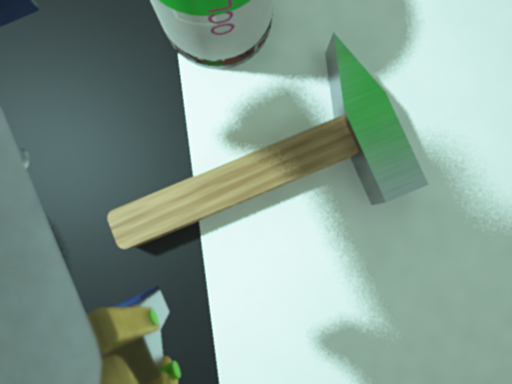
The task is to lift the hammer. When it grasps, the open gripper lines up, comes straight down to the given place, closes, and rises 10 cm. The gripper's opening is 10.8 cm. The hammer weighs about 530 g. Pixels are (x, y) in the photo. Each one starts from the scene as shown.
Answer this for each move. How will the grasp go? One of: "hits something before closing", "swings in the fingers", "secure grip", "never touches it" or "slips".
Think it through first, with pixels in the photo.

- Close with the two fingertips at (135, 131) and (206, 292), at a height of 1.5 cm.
Way in: clear.
The fingers overlap it by 0.6 cm from their tips.
Width at the pads: 2.4 cm
Once gripped, the pads press on it head-on.
Weight: about 530 g
Center of mass: (357, 137), 12.6 cm horizontally from the middle of where it's gripped
That's more twist than the pads can resist.
Answer: swings in the fingers

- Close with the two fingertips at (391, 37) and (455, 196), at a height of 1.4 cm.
Way in: clear.
Between the pads: nothing. They close 0.9 cm to the side of it.
Answer: never touches it
